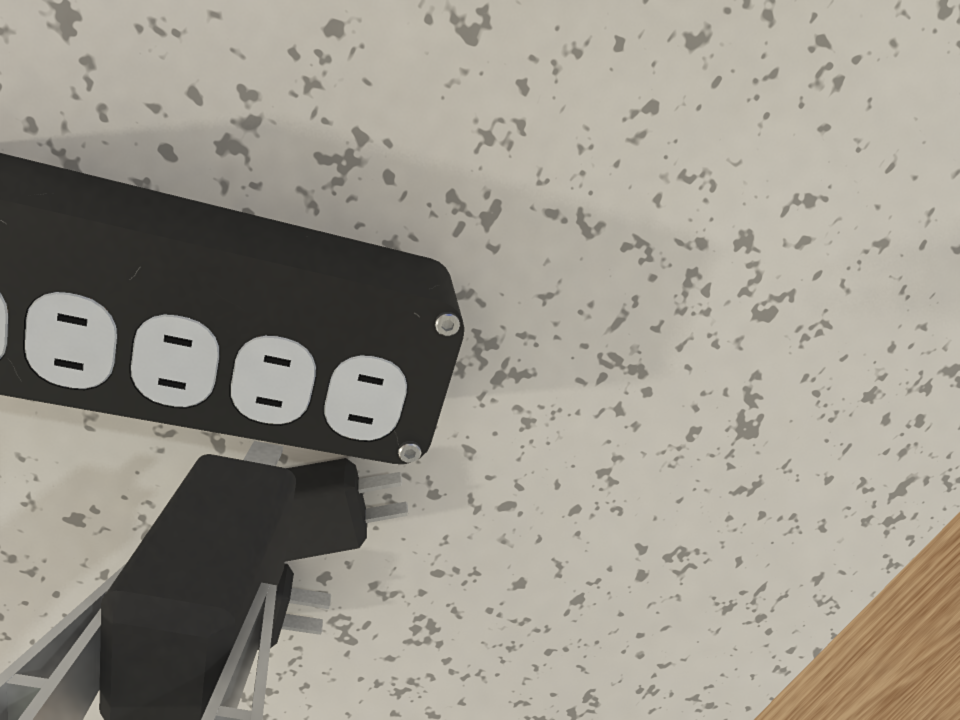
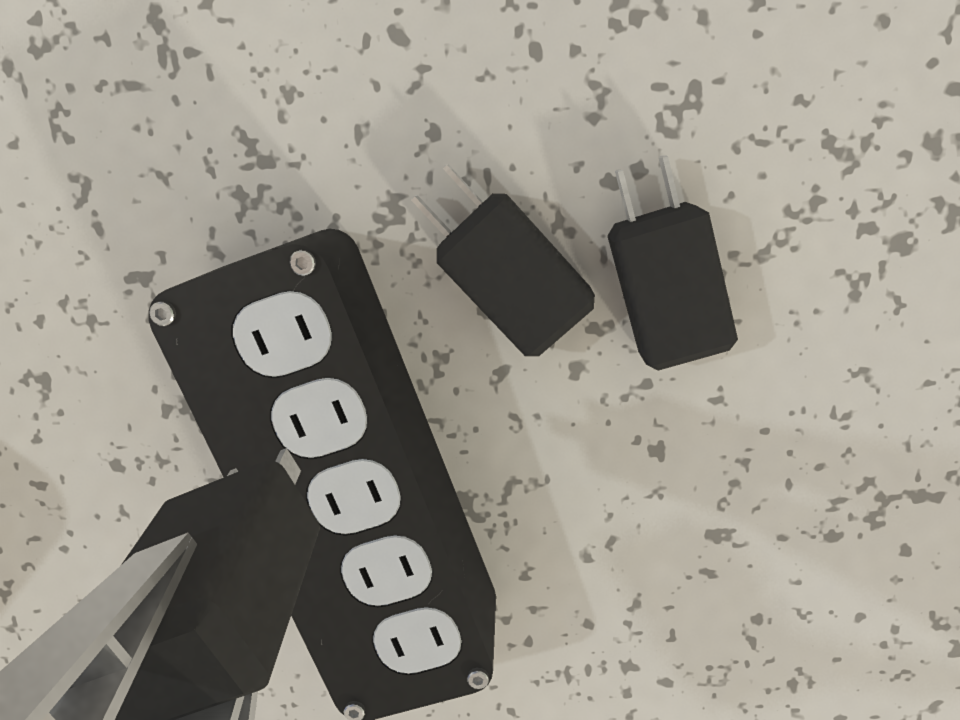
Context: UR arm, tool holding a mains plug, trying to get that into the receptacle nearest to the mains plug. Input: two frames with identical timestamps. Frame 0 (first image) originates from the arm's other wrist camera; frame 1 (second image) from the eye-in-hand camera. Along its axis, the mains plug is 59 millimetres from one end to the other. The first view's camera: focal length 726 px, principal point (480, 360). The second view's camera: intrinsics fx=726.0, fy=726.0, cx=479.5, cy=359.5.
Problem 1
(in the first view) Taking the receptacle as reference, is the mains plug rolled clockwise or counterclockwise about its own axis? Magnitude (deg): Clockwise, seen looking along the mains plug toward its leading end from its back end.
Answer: 4 degrees counterclockwise
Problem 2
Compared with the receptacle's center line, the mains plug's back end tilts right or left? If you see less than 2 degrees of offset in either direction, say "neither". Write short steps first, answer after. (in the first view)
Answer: Leading end at (265, 470)
50 mm back along its center line: (179, 640)
If it were straight, that would be at (222, 646)
The difference has a component of 43.0 px left
At about 6.6 px/mm, that's 43.0 / 6.6 = 6.5 mm
Its back end leans asin(6.5 / 50) = 7° that way, so its leading end points right
So: left
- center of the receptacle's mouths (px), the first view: (273, 381)
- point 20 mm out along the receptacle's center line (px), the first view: (262, 418)
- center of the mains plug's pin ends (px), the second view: (266, 469)
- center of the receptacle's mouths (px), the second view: (318, 418)
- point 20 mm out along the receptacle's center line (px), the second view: (297, 447)
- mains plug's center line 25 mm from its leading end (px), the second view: (230, 540)
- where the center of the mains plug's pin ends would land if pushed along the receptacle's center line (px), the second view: (314, 406)
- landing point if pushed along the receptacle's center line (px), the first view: (286, 385)
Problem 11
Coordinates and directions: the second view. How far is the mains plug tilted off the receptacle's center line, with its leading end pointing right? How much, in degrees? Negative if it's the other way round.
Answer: -3
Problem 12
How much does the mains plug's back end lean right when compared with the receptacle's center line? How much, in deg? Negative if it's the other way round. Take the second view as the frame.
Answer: 3
